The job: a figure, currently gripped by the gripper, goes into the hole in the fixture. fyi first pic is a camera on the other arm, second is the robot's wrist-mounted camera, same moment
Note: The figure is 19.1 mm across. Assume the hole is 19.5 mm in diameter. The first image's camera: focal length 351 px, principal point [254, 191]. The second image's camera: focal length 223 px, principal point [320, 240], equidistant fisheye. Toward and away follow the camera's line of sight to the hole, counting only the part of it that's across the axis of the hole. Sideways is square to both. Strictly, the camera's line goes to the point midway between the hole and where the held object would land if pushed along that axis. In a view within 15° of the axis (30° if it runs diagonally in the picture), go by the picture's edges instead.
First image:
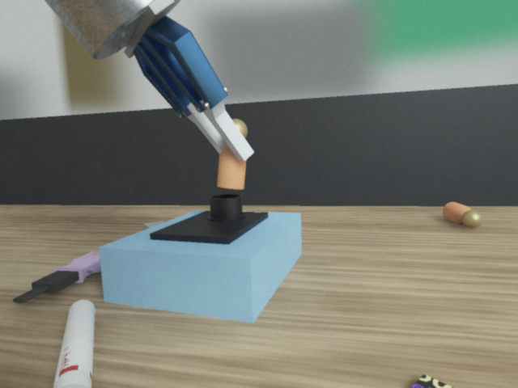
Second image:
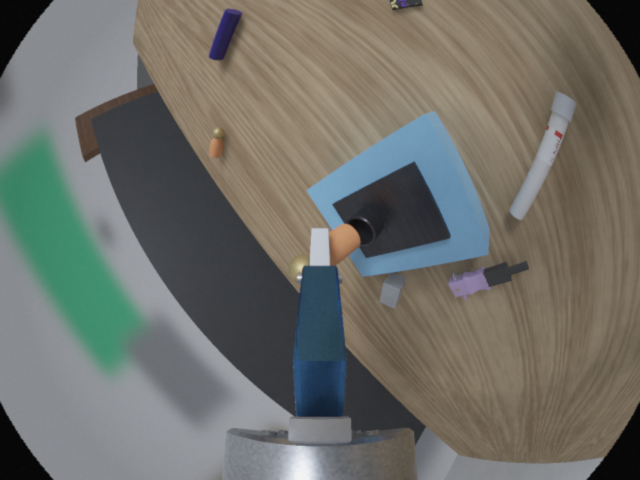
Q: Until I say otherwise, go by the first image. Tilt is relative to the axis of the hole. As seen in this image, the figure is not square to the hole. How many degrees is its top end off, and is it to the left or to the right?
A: 8 degrees, to the right
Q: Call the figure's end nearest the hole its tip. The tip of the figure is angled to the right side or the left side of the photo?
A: It is angled to the left side.
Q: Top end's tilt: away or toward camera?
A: away
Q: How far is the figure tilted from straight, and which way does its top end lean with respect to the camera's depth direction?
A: 3 degrees, top end away from the camera
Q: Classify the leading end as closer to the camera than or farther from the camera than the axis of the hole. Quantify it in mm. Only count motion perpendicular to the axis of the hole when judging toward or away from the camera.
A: farther, 4.8 mm
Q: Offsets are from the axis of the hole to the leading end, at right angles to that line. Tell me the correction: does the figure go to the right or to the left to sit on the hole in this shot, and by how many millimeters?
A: To the left, 3.4 millimeters
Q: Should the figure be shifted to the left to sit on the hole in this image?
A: Yes
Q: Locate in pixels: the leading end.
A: [230, 188]
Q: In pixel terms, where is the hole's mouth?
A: [225, 196]
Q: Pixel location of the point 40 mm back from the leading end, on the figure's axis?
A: [235, 131]
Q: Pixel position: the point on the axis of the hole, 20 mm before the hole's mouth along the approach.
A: [224, 167]
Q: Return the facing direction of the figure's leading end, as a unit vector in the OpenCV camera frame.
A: [-0.09, 0.99, 0.06]
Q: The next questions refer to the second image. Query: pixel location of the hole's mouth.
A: [359, 232]
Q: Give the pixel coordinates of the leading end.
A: [349, 236]
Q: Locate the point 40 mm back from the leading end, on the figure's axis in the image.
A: [303, 269]
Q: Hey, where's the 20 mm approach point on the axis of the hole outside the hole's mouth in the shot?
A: [343, 249]
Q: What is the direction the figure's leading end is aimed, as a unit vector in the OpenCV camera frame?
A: [0.71, -0.47, 0.52]
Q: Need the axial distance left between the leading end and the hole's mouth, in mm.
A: 5.0 mm
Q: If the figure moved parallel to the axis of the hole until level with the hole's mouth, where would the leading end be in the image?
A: [353, 232]
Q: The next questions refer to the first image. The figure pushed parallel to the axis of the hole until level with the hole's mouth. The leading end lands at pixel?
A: [230, 195]
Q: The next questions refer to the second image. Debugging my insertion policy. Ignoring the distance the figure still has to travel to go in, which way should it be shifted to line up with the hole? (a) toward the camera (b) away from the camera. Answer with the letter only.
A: a
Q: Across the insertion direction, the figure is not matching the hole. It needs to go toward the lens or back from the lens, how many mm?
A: Toward the lens, 5.1 mm.
